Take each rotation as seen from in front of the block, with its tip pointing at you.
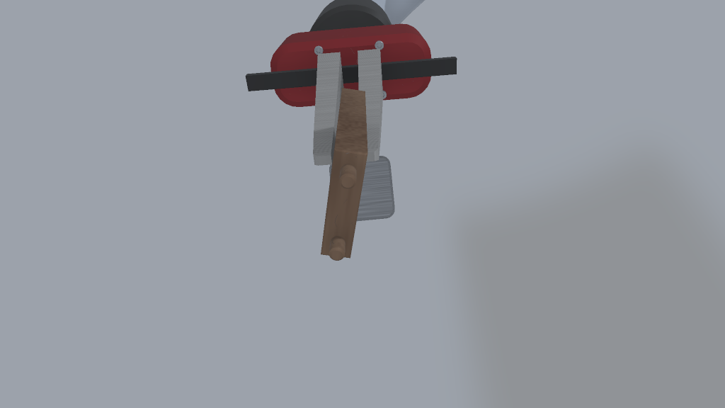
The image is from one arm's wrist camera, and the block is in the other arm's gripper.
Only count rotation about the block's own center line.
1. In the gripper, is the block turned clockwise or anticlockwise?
clockwise

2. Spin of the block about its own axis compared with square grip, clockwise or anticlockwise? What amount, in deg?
13 degrees clockwise

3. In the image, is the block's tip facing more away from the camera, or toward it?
toward
